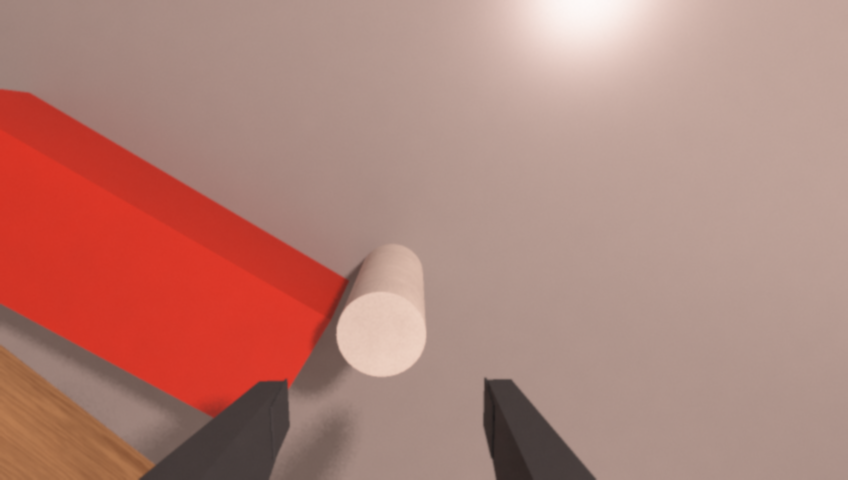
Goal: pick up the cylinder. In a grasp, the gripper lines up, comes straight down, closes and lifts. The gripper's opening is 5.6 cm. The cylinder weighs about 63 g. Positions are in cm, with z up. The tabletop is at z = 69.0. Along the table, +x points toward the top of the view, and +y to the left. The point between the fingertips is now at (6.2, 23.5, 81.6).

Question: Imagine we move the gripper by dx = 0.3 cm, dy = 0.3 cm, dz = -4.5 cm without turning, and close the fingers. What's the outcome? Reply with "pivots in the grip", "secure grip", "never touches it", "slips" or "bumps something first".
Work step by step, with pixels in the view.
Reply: Open fingertips: (309, 336) and (459, 335)
Their height above the table: 8.1 cm
Way in: clear.
The fingers overlap it by 0.6 cm from their tips.
Width at the pads: 3.1 cm
Once gripped, the pads press on it head-on.
Weight: about 63 g
Center of mass: (387, 298), 0.3 cm horizontally from the middle of where it's gripped
The pads can hold that.
Answer: secure grip
